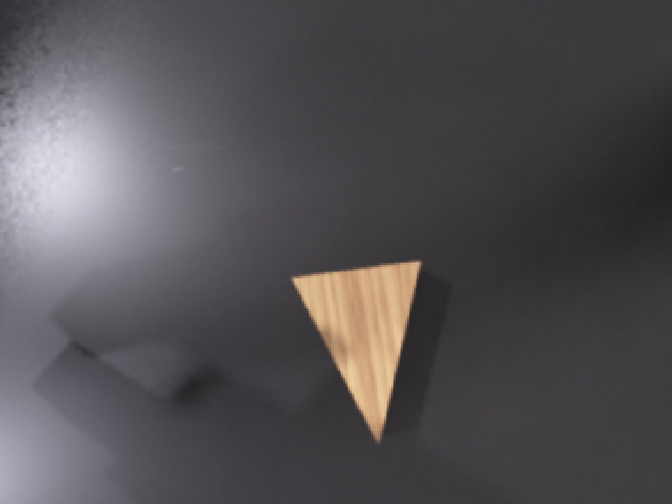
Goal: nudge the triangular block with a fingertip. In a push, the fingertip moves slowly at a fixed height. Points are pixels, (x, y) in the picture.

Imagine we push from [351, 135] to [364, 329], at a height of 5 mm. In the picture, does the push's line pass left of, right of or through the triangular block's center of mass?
Through it

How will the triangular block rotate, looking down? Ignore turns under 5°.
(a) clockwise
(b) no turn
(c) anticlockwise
b
